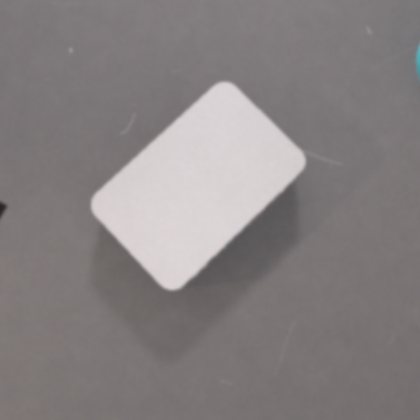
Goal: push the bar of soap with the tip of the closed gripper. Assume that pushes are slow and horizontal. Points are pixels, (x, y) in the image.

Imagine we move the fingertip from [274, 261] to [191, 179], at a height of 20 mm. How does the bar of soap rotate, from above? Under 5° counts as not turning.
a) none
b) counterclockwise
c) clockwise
a
